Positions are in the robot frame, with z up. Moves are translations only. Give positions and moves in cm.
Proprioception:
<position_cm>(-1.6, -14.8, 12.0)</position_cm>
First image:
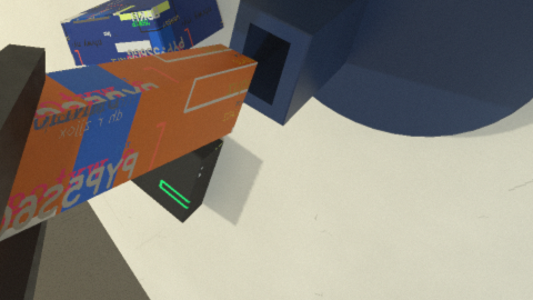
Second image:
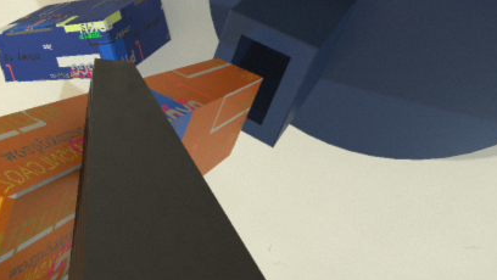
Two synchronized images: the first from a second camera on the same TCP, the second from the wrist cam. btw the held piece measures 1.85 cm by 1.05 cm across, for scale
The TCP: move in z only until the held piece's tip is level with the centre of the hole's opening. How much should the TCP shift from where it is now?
(0.0, 0.0, -1.5)
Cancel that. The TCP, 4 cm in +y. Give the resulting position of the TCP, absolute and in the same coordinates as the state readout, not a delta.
(-1.6, -10.8, 12.0)
